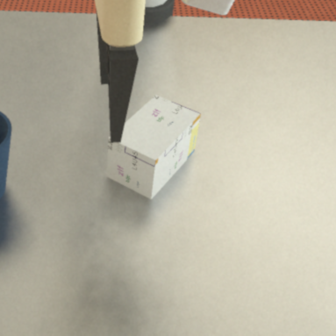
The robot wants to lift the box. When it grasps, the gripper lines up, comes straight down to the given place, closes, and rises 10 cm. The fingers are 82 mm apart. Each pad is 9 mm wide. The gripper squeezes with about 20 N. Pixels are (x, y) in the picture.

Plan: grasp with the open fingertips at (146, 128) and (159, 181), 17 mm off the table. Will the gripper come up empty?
Yes
